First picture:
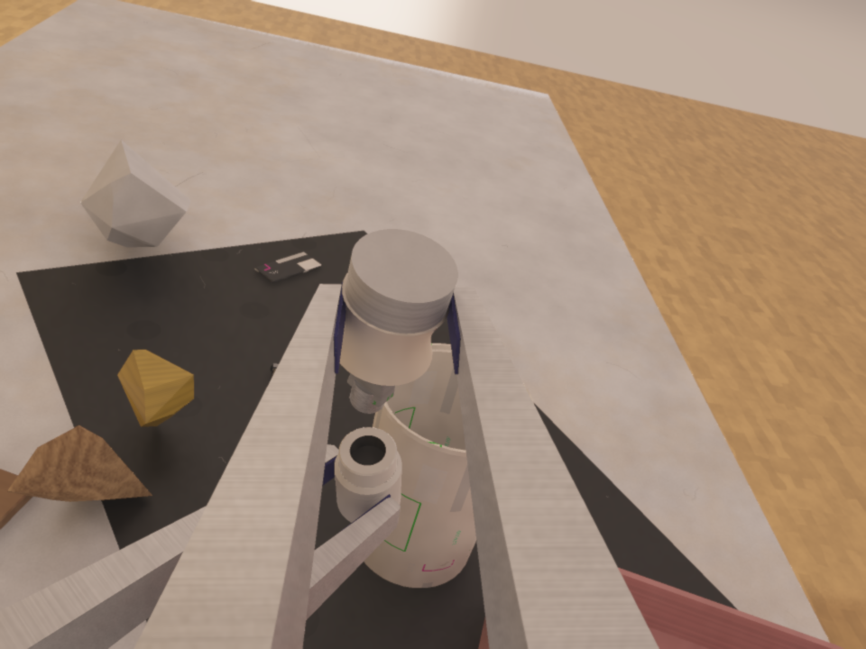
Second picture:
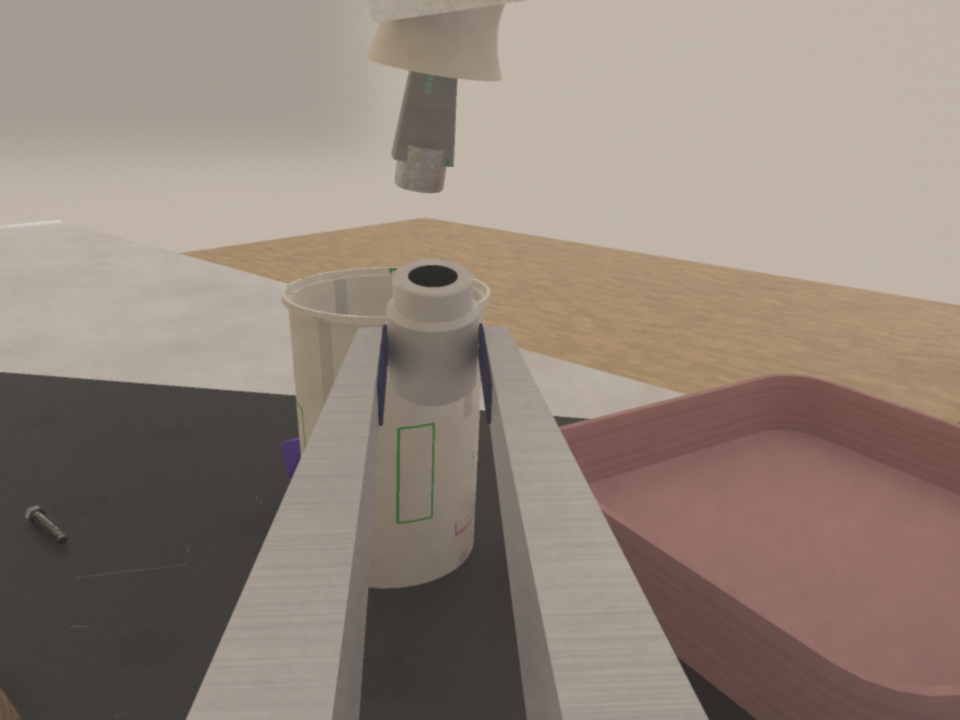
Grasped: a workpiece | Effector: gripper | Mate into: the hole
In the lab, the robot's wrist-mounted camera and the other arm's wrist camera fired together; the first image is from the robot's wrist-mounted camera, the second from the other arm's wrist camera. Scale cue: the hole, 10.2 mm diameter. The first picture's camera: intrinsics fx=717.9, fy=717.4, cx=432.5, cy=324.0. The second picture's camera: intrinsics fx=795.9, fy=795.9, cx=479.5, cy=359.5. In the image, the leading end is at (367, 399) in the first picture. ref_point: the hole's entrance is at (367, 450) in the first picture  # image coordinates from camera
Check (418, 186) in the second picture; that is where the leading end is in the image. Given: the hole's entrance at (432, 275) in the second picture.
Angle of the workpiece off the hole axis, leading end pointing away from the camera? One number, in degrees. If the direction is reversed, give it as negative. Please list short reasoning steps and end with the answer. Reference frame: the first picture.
If it were straight, the workpiece would be seen about 39° from end-on
It's seen about 39° from end-on
Its tail end leans 39 - 39 = 0°
Final answer: 0
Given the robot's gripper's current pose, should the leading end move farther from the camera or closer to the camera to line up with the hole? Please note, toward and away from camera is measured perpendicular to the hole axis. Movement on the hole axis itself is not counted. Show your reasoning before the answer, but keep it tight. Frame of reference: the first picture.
The first picture: leading end at (367, 399), hole at (367, 450)
The second picture: leading end at (418, 186), hole at (432, 275)
Let g be the gap along the axis, d the offset away from the first picture's camera, and s the offset to the right in the first picture
s ≈ 0.1 mm
In the first picture it looks 13.1 mm out along the axis: 0.57 g + 0.82 d = 13.1
In the second picture it looks 17.0 mm out along the axis: 0.89 g + 0.29 d + 0.34 s = 17.0
Solving: g = 17.9 mm, d = 3.5 mm
Final answer: closer
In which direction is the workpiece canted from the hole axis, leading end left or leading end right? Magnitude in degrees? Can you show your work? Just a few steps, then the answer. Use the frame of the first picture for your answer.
Leading end at (367, 399)
30 mm back along its center line: (389, 322)
If it were straight, that would be at (365, 319)
The difference has a component of 23.6 px right
At about 4.26 px/mm, that's 23.6 / 4.26 = 5.5 mm
Its tail end leans asin(5.5 / 30) = 11° that way, so its leading end points left
Final answer: left, 11°
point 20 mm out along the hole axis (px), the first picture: (367, 405)
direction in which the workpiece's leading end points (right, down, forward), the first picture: [-0.24, 0.68, 0.69]
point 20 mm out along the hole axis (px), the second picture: (433, 180)
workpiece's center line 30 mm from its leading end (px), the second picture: (440, 19)
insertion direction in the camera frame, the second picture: [-0.03, 0.84, 0.54]
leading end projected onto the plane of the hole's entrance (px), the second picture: (419, 270)
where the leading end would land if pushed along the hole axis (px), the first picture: (368, 439)
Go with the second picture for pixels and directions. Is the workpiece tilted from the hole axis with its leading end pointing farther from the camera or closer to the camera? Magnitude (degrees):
closer, 7°
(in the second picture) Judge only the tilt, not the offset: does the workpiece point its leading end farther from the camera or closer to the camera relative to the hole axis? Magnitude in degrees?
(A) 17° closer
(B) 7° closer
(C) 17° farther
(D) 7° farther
B
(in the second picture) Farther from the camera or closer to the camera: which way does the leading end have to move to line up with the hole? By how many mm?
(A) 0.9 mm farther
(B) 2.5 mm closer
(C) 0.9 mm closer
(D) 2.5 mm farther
B
